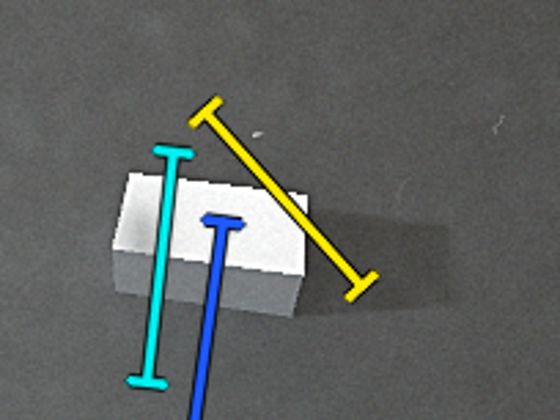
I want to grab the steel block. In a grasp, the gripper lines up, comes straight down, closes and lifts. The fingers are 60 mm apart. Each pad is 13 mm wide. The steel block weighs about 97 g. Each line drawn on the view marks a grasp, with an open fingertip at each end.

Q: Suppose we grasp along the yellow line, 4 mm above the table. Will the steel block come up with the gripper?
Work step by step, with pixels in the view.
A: Open fingertips: (205, 112) and (361, 286)
Way in: clear.
The fingers overlap it by 12 mm from their tips.
They meet a corner or a slope.
That's too steep for friction to hold.
Answer: No
